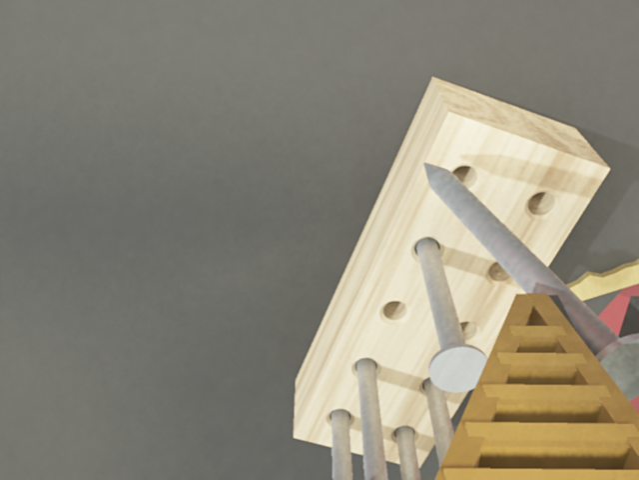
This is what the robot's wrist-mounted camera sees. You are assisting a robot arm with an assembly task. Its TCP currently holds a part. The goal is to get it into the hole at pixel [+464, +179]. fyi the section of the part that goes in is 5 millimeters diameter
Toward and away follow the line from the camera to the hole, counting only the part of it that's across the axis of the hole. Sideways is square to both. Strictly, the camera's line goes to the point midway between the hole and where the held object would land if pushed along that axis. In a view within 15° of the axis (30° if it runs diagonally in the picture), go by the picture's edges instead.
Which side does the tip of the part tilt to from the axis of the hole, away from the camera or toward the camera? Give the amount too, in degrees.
toward, 7 degrees
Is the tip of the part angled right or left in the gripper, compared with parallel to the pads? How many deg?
left, 16 degrees
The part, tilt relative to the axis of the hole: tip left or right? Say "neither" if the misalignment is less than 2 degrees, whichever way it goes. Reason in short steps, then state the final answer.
Tip at (425, 163)
50 mm back along its center line: (567, 312)
If it were straight, that would be at (475, 318)
The difference has a component of 90.0 px right
At about 7.43 px/mm, that's 90.0 / 7.43 = 12.1 mm
Its rear end leans asin(12.1 / 50) = 14° that way, so its tip points left
Answer: left
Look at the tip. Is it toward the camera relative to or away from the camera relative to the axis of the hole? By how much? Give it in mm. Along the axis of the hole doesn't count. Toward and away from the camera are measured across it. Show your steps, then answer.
Tip at (425, 163), hole at (464, 179)
Gap along the axis ≈ 10.8 mm
Pushed straight in, it lands at (418, 142)
Its miss has a component of 51.1 px toward the camera
Scale that way ≈ 4.11 px/mm
Offset = 51.1 / 4.11 = 12.4 mm
Answer: toward, 12.4 mm
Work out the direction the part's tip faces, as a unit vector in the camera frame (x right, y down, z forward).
[-0.27, -0.51, 0.82]
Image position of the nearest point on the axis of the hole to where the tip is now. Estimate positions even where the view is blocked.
(474, 202)
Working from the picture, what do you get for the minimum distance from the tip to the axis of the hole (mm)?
14.0 mm
